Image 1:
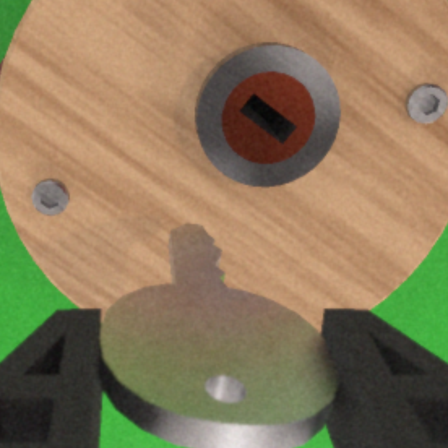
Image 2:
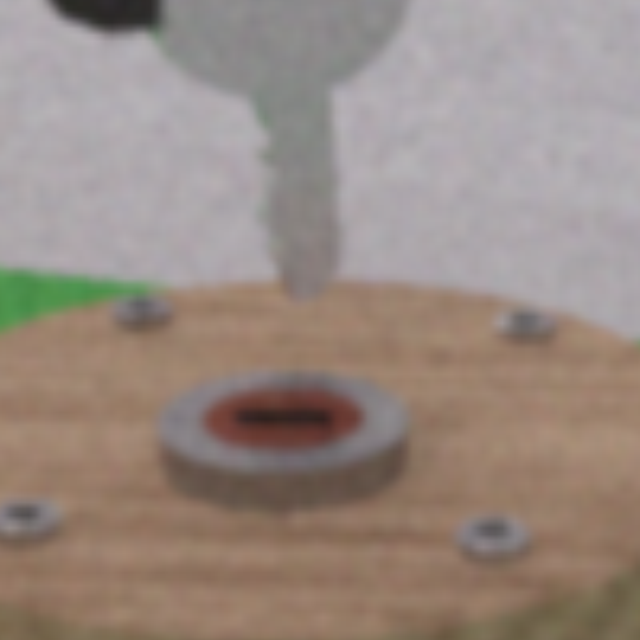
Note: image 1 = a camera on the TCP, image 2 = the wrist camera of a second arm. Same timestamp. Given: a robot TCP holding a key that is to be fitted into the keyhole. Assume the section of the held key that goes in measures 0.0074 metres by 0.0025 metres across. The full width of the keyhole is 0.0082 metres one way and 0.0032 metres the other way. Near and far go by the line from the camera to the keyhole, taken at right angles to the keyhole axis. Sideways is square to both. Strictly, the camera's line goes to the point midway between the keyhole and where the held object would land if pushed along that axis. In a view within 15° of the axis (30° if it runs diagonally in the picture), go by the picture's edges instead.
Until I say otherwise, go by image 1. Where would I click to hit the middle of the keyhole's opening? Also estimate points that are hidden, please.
(268, 118)

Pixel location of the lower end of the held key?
(193, 231)

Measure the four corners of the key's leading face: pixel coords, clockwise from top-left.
(187, 223), (202, 224), (199, 239), (184, 238)

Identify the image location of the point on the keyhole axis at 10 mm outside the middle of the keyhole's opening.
(280, 135)

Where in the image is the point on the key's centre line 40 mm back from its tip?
(224, 413)

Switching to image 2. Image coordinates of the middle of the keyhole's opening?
(283, 418)

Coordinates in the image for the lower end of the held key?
(301, 298)

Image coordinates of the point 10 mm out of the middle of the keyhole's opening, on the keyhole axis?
(281, 303)

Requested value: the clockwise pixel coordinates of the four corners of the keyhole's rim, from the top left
(236, 408), (335, 412), (330, 427), (230, 424)

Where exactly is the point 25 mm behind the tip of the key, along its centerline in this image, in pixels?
(281, 20)

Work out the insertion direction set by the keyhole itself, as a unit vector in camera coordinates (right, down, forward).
[-0.01, 0.94, 0.34]

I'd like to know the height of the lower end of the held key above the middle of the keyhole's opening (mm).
3.1 mm

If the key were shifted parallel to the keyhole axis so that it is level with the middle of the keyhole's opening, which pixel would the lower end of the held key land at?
(302, 331)

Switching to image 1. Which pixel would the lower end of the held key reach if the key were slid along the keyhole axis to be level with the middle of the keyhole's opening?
(192, 224)

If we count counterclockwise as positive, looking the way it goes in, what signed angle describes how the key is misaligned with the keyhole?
30°

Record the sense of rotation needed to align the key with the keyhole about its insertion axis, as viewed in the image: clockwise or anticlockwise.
clockwise

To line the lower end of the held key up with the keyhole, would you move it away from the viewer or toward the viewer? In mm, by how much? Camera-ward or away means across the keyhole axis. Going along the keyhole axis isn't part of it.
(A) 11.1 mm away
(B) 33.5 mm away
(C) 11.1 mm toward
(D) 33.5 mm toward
C

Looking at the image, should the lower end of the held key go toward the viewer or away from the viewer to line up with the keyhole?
toward

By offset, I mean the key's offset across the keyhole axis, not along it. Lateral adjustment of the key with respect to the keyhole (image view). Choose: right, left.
Right

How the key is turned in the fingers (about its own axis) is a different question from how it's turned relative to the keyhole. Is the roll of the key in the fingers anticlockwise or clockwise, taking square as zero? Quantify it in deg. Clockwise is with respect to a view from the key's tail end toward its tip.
clockwise, 7 deg

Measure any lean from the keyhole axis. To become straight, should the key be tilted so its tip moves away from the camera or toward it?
It should be tilted so its tip moves away from the camera.

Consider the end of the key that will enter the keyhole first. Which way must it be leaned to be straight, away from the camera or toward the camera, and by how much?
Away from the camera, 5°

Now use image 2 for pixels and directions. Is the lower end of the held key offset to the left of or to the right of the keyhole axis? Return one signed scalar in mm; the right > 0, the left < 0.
1.7
